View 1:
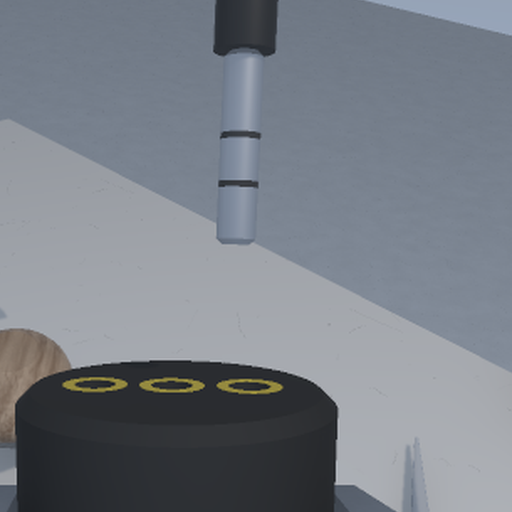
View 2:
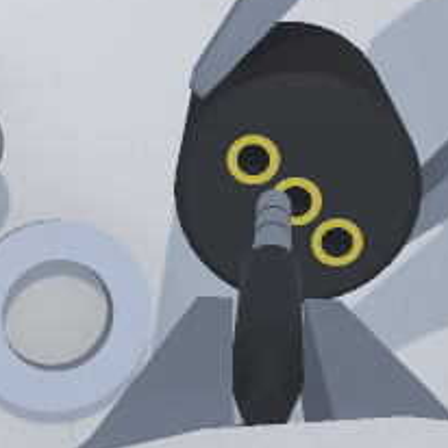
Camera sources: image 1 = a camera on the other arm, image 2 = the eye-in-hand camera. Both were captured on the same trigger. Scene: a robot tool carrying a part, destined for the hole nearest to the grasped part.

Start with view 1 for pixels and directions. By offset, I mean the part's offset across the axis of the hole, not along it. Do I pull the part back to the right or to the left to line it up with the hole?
right

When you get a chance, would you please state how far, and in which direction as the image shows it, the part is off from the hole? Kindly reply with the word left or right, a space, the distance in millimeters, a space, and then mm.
left 2.8 mm

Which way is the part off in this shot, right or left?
It's off to the left.

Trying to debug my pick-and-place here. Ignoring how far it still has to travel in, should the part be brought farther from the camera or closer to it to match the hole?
Farther

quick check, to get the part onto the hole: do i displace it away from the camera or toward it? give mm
away from the camera, 2.6 mm

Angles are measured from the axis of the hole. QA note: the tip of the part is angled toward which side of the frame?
Left

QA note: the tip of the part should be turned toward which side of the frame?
Right

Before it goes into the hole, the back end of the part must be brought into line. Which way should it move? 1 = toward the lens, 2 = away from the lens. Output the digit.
1

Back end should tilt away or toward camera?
toward

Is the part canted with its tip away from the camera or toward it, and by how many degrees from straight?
Tip toward the camera, 1.8°
